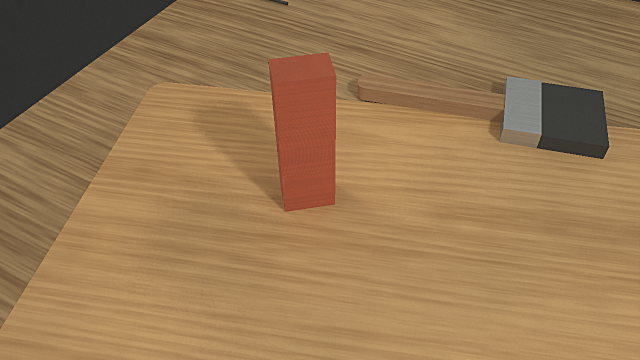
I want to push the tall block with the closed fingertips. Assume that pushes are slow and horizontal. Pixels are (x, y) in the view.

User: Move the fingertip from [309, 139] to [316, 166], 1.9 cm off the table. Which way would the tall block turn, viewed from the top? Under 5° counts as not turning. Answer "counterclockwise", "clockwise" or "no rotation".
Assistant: clockwise
